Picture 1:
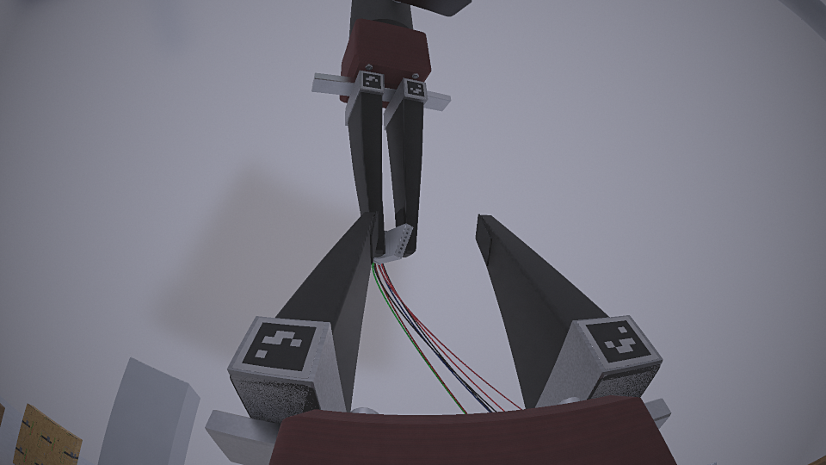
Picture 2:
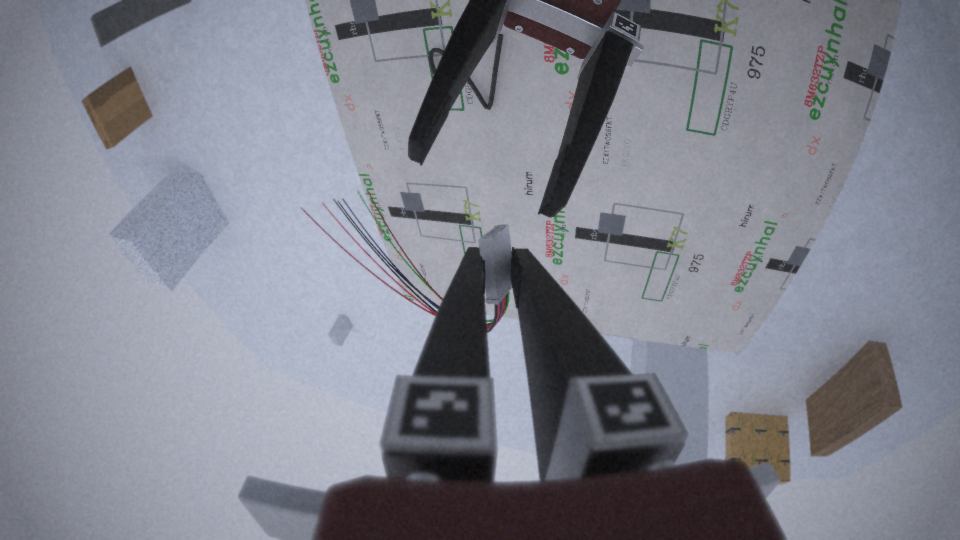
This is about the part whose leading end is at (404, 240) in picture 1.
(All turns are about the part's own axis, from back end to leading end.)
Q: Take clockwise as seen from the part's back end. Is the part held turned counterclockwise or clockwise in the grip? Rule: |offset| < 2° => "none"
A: Counterclockwise
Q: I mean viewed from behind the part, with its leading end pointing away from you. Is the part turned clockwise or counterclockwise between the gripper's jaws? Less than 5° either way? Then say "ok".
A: Counterclockwise
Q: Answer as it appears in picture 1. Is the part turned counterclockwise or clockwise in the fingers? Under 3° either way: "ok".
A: Clockwise
